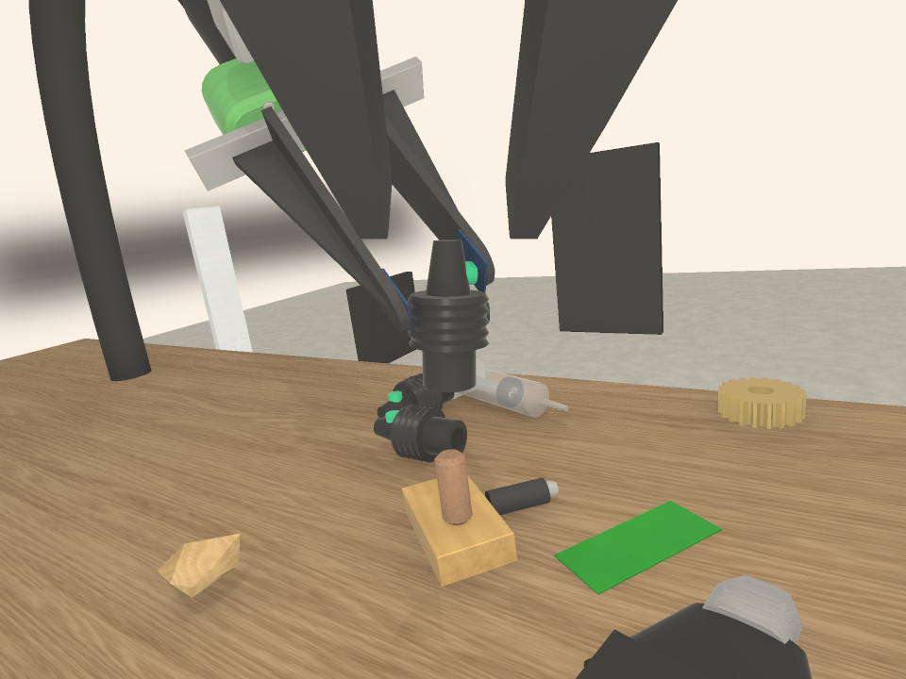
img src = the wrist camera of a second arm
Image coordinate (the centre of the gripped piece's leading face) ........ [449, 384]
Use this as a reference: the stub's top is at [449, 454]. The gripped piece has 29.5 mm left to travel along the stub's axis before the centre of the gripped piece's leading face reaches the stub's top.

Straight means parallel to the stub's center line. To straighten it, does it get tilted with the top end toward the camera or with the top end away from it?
Top toward
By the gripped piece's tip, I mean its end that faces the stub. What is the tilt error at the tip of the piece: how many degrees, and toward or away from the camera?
2° toward the camera
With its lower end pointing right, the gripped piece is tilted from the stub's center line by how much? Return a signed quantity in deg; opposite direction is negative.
-6
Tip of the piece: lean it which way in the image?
Right
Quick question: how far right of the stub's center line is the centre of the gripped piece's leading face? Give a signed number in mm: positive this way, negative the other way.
+4
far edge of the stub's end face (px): [448, 449]
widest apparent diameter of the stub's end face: 21 px
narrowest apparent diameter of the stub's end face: 10 px
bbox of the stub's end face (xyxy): [438, 449, 459, 459]
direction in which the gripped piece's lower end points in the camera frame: [0.01, 0.98, 0.21]
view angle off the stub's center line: 63°
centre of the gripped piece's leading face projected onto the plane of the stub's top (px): [458, 451]
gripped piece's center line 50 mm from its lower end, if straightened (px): [433, 258]
